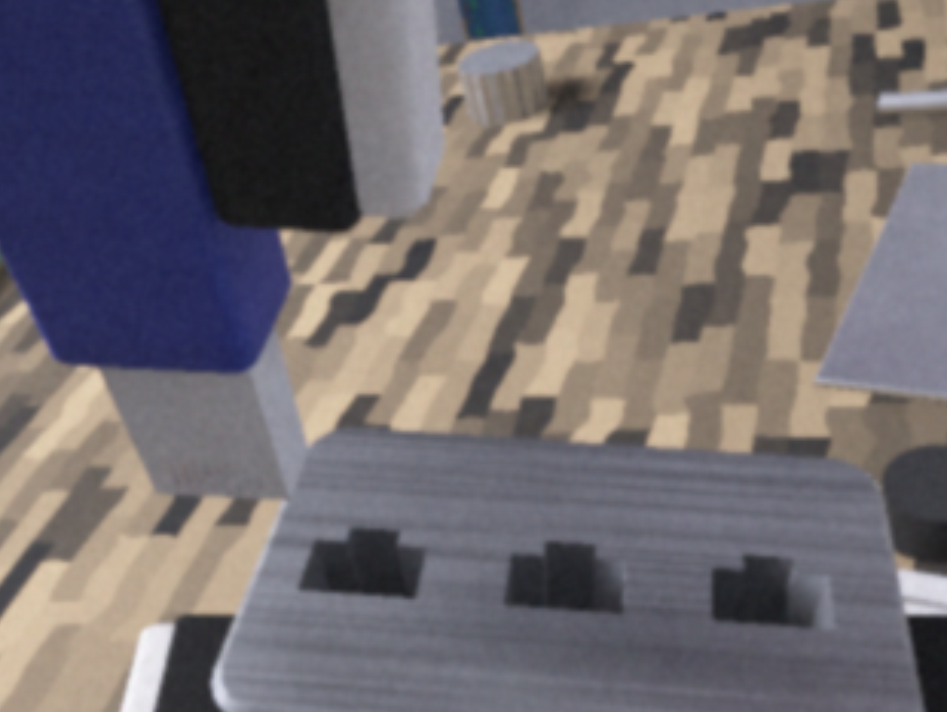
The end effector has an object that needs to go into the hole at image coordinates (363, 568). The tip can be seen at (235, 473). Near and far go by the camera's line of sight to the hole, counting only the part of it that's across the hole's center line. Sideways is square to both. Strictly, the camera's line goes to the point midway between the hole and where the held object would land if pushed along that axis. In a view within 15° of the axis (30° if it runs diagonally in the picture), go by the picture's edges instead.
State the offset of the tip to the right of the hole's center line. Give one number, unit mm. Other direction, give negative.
-8.8

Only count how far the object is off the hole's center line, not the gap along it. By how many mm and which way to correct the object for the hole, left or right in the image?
8.8 mm right

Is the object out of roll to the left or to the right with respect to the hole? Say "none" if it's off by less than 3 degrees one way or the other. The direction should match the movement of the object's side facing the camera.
none

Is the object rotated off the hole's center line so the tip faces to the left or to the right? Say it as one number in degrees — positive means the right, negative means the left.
0
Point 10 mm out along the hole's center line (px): (346, 498)
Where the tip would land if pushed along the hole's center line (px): (277, 587)
